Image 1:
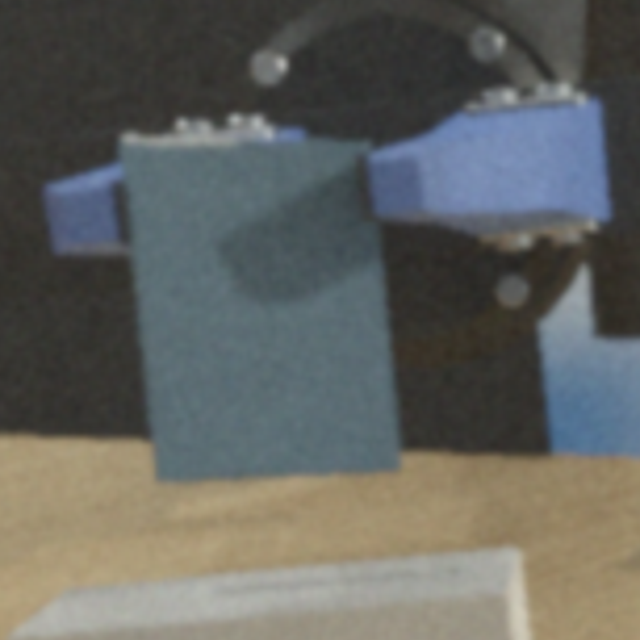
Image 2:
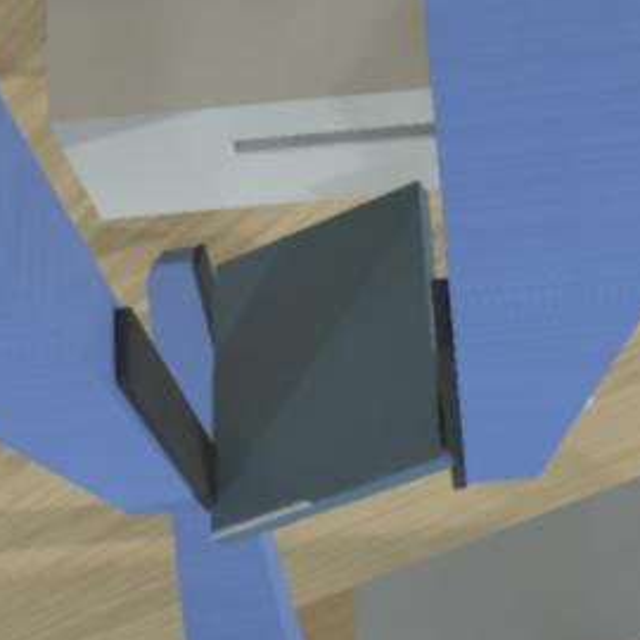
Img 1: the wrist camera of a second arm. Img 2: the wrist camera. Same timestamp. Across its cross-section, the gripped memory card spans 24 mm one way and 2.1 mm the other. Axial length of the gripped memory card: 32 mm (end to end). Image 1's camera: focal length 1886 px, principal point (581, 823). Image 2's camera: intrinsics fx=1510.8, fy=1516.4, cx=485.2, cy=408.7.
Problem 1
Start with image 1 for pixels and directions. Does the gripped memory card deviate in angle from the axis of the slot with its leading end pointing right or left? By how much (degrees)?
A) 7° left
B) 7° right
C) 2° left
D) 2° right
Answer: C
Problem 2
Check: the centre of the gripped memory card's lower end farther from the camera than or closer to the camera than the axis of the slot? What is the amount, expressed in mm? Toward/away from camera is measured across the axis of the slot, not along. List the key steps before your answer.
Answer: Image 1: leading end at (281, 477), slot at (332, 580)
Image 2: leading end at (319, 228), slot at (350, 138)
Let g be the gap along the axis, d the offset away from image 1's camera, and s the offset to the right in image 1
s ≈ -3.5 mm
In image 1 it looks 10.5 mm out along the axis: 0.98 g + 0.19 d = 10.5
In image 2 it looks 8.7 mm out along the axis: 0.87 g - 0.48 d - 0.12 s = 8.7
Solving: g = 10.4 mm, d = 1.6 mm
Final answer: Farther, 1.6 mm
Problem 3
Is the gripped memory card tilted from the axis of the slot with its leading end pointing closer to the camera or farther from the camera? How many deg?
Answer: Closer, 14°
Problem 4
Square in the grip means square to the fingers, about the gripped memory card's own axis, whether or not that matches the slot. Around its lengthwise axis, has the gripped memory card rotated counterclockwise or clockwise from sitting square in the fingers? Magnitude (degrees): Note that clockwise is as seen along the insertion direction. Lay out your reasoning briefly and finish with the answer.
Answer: Across its leading end, its midline runs from (158, 483) to (398, 471)
Square in the fingers, that would run from (160, 488) to (403, 465)
So it's rolled about 25° counterclockwise
Final answer: Counterclockwise, 25°
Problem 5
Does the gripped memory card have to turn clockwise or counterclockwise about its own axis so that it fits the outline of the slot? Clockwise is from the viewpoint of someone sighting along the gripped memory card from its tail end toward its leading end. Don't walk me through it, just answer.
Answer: Clockwise
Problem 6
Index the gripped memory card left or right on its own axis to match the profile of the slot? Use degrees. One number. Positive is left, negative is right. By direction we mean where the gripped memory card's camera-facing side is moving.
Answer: 25
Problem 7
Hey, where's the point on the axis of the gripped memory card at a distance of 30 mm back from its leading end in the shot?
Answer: (248, 163)
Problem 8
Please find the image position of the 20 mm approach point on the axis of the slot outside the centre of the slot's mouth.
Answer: (303, 374)
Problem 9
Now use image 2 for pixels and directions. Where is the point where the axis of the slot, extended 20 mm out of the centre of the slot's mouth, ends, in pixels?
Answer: (363, 317)
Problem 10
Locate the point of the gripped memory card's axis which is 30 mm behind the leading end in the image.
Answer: (328, 485)
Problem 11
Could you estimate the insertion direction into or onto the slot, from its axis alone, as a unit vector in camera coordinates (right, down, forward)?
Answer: [-0.09, -0.94, 0.32]
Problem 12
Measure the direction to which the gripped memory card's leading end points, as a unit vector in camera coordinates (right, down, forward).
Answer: [-0.09, -0.83, 0.55]
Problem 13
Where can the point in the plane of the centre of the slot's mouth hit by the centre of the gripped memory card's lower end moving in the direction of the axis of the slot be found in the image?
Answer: (313, 136)
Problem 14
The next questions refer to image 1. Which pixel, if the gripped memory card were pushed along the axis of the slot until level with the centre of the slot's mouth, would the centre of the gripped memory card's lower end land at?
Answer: (296, 581)
